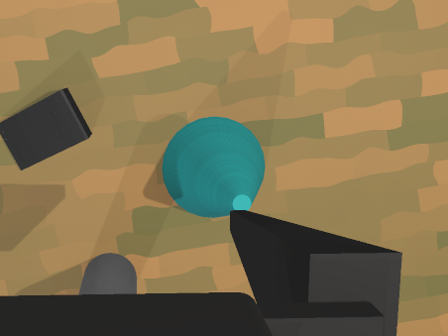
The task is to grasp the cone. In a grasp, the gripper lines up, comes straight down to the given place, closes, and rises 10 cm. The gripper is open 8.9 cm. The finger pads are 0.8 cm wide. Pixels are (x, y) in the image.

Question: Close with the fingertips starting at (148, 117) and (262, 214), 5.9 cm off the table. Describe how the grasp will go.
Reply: It's held firmly, and lifts cleanly.
